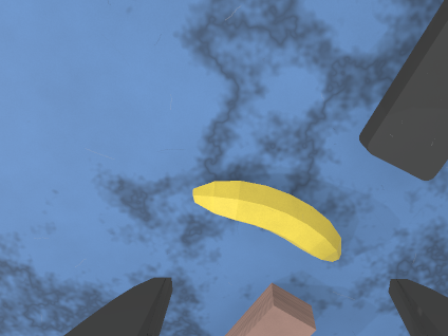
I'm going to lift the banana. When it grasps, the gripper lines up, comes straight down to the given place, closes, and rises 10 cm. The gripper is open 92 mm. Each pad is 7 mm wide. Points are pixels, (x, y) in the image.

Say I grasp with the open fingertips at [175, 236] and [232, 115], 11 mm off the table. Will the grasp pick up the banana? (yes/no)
no
